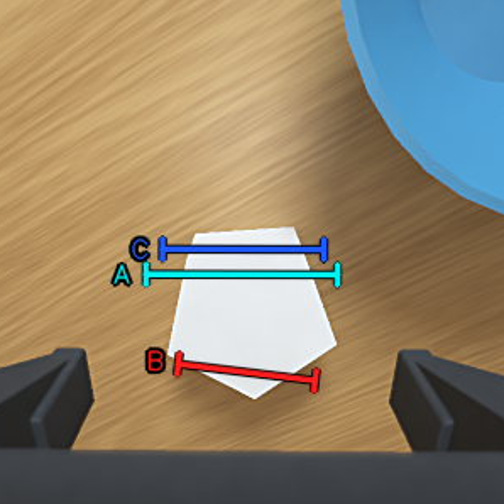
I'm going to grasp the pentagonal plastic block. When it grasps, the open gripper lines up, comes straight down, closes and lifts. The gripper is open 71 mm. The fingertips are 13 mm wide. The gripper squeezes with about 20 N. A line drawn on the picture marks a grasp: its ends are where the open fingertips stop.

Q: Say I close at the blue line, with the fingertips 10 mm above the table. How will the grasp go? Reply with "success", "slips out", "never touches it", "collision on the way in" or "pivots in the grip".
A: success
